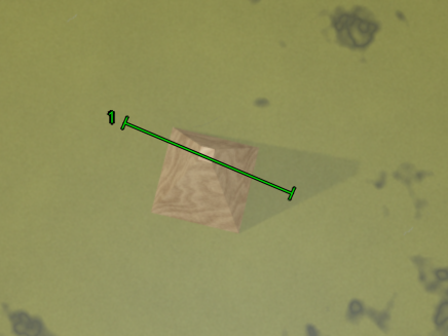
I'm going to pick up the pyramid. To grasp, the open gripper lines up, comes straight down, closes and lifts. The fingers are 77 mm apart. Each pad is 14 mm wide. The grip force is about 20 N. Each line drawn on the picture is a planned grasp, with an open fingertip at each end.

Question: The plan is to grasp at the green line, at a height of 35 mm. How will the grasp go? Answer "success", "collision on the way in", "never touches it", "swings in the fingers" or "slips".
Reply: success
